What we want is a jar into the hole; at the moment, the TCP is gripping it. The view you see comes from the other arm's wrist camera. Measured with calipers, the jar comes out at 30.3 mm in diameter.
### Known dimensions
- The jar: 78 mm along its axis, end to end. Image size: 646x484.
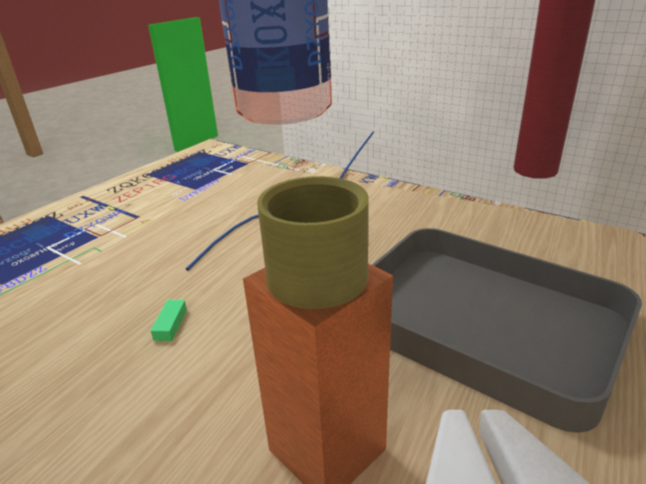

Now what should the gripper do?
Move the jar 8 mm right and 9 mm away from the camera. Then push it straight in.
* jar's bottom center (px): (284, 111)
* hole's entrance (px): (312, 198)
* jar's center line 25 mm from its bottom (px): (276, 25)
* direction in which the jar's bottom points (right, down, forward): [0.06, 0.85, 0.53]
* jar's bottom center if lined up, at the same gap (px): (307, 101)
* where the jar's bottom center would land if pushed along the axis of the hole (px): (292, 211)
